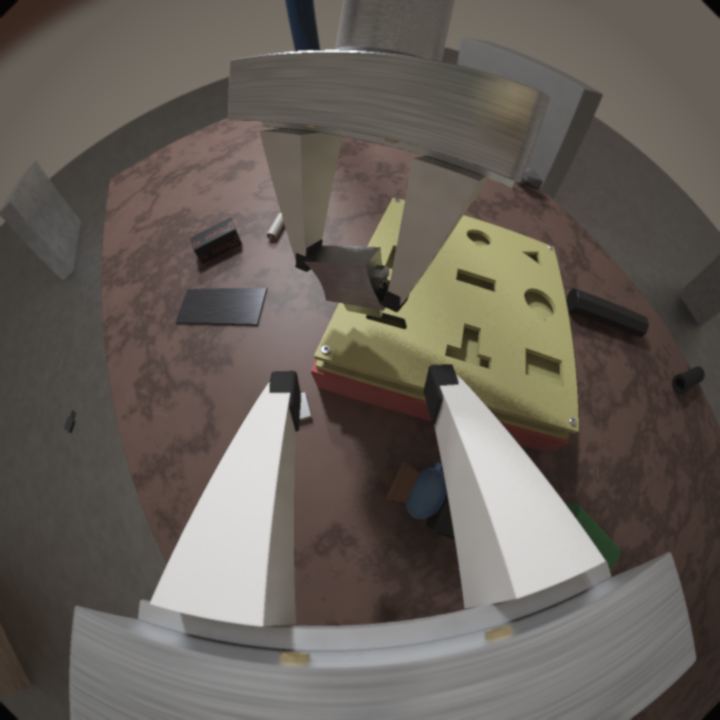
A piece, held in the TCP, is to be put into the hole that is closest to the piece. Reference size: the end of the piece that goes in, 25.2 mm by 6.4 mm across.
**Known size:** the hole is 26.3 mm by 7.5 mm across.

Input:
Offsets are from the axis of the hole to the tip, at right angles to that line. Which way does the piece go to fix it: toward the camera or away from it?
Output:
Away from the camera, 12.7 mm.

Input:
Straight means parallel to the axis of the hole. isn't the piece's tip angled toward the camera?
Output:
yes

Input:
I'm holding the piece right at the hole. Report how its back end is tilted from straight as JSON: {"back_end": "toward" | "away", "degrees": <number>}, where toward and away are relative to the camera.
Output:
{"back_end": "away", "degrees": 5}

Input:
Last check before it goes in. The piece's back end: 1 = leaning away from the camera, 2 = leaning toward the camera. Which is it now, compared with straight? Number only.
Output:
1

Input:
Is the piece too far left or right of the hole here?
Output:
left

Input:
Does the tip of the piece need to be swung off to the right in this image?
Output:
No.

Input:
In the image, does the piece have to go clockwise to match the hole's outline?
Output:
No.

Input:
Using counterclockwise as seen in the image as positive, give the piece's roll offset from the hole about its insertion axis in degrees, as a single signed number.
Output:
-14

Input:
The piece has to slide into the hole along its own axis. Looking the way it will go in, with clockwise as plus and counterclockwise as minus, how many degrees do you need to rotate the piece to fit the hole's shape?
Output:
-14°
